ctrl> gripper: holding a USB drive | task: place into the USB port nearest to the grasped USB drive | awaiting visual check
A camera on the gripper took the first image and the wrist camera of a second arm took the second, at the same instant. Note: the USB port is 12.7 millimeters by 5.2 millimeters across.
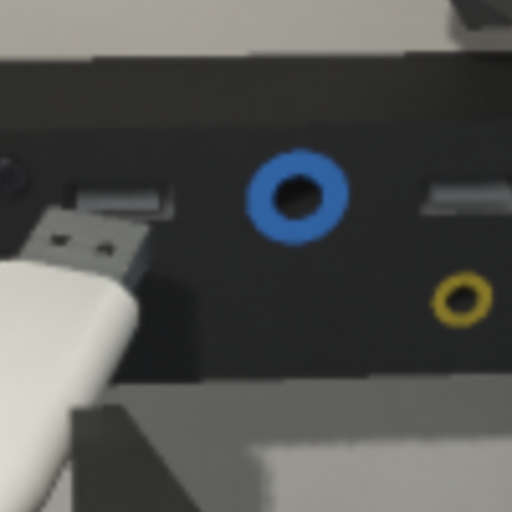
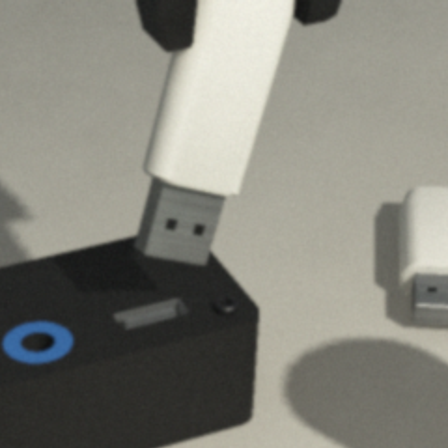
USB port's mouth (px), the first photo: x=118, y=201
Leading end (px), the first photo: x=100, y=230
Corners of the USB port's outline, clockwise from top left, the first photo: x=63, y=182, x=172, y=180, x=171, y=220, x=64, y=223
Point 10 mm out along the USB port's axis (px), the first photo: x=123, y=241
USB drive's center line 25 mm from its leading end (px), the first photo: x=16, y=375
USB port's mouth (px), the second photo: x=151, y=313
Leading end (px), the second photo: x=169, y=257
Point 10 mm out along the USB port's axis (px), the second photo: x=150, y=261
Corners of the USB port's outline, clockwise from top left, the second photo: x=112, y=314, x=178, y=297, x=190, y=313, x=123, y=330
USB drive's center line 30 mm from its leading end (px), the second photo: x=223, y=64
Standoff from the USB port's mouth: 11 mm
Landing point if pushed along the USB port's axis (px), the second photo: x=169, y=316
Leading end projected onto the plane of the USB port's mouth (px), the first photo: x=96, y=186
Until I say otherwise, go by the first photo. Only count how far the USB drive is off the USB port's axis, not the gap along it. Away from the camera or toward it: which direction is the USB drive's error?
Toward the camera.
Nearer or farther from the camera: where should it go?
farther
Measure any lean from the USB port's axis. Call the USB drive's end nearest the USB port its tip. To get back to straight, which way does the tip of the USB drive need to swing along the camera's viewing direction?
Away from the camera
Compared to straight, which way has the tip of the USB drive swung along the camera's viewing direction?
Toward the camera
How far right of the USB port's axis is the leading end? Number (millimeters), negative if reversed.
-2
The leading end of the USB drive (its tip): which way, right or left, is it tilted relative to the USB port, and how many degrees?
Right, 23°
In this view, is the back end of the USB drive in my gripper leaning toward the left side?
Yes
